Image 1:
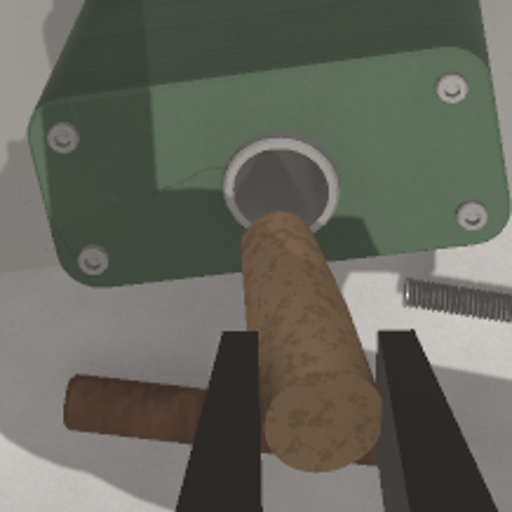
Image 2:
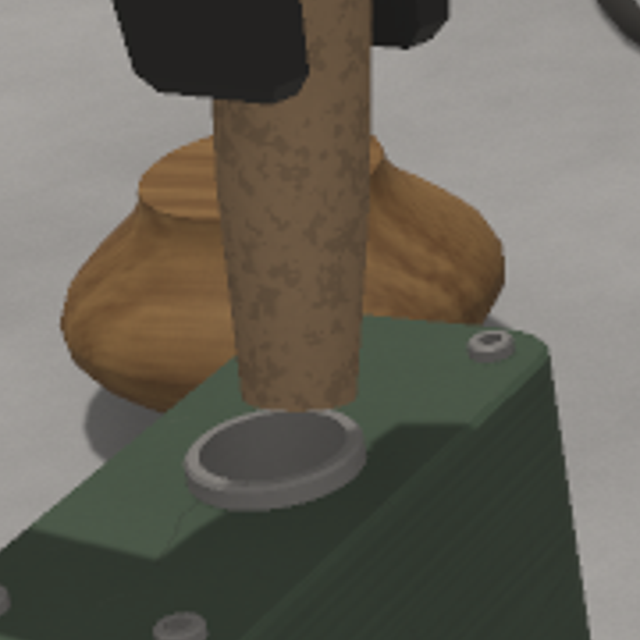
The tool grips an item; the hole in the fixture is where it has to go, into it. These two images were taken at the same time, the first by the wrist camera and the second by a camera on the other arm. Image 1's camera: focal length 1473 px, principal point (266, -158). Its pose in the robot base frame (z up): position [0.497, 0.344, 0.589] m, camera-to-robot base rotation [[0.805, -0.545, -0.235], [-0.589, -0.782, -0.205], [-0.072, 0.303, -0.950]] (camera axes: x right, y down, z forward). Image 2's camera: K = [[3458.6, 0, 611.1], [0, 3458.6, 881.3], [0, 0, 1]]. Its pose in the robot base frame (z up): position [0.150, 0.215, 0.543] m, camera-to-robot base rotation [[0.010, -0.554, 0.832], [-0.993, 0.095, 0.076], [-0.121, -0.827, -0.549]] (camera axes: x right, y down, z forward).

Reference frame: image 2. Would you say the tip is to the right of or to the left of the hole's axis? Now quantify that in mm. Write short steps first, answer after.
Tip at (299, 395), hole at (272, 445)
Gap along the axis ≈ 5.8 mm
Pushed straight in, it lands at (310, 455)
Its miss has a component of 35.1 px to the right
Scale that way ≈ 11.42 px/mm
Offset = 35.1 / 11.42 = 3.1 mm
So: Right, 3.1 mm
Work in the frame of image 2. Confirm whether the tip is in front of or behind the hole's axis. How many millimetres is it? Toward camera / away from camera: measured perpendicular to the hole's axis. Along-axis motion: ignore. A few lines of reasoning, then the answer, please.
Image 2: tip at (299, 395), hole at (272, 445)
Image 1: tip at (277, 244), hole at (281, 191)
Let g be the gap along the axis, d the offset away from image 2's camera, and s the offset to the right in image 2
s ≈ 3.1 mm
In image 2 it looks 3.8 mm out along the axis: 0.9 g + 0.43 d = 3.8
In image 1 it looks 6.9 mm out along the axis: 0.52 g - 0.67 d + 0.53 s = 6.9
Solving: g = 5.8 mm, d = -3.3 mm
So: In front, 3.3 mm
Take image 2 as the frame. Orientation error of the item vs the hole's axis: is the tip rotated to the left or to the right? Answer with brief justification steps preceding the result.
Tip at (299, 395)
20 mm back along its center line: (292, 164)
If it were straight, that would be at (258, 178)
The difference has a component of 37.1 px to the right
At about 11.97 px/mm, that's 37.1 / 11.97 = 3.1 mm
Its tail end leans asin(3.1 / 20) = 9° that way, so its tip points to the left
So: Left
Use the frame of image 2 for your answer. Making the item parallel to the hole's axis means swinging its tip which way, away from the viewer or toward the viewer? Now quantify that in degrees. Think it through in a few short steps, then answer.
If it were straight, the item would be seen about 65° from end-on
It's seen about 74° from end-on
Its tail end leans 74 - 65 = 9° away from the viewer, so its tip points toward the viewer
So: Away, 9°
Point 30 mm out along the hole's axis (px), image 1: (265, 325)
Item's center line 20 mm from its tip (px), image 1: (301, 335)
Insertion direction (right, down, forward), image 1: [0.07, -0.30, 0.95]
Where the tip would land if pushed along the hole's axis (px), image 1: (279, 220)
